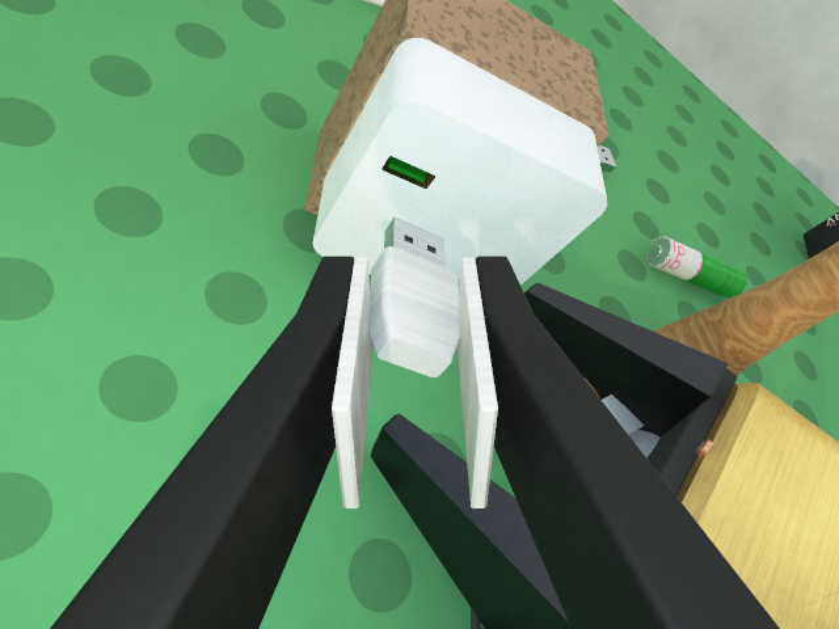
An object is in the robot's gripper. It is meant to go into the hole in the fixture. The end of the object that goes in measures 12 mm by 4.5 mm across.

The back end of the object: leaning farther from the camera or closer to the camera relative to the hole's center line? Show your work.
Tip at (414, 234)
30 mm back along its center line: (414, 339)
If it were straight, that would be at (407, 356)
The difference has a component of 15.3 px closer to the camera
At about 2.97 px/mm, that's 15.3 / 2.97 = 5.2 mm
Its back end leans asin(5.2 / 30) = 10° that way, so its tip points farther from the camera
Answer: closer

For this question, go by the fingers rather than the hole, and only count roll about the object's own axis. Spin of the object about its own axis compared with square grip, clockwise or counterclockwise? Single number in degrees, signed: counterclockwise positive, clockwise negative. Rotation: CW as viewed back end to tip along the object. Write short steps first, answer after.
Across its tip, its midline runs from (389, 223) to (439, 245)
Square in the fingers, that would run from (386, 234) to (443, 234)
So it's rolled about 29° clockwise
Answer: -29

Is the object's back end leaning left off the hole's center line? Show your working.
Tip at (414, 234)
30 mm back along its center line: (414, 339)
If it were straight, that would be at (407, 356)
The difference has a component of 5.5 px right
At about 5.59 px/mm, that's 5.5 / 5.59 = 1.0 mm
Its back end leans asin(1.0 / 30) = 2° that way, so its tip points left
Answer: no

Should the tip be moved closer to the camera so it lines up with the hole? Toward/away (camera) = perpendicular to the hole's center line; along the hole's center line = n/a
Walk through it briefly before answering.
Tip at (414, 234), hole at (408, 172)
Gap along the axis ≈ 24.3 mm
Pushed straight in, it lands at (419, 157)
Its miss has a component of 16.4 px closer to the camera
Scale that way ≈ 3.31 px/mm
Offset = 16.4 / 3.31 = 5.0 mm
Answer: no

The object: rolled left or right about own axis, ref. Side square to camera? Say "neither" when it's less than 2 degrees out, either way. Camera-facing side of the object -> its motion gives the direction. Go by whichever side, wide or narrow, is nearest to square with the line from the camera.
right
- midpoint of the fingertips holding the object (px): (414, 304)
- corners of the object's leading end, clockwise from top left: (394, 215), (444, 238), (434, 252), (384, 231)
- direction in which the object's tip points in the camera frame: [0.00, -0.72, 0.69]
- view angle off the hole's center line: 42 degrees
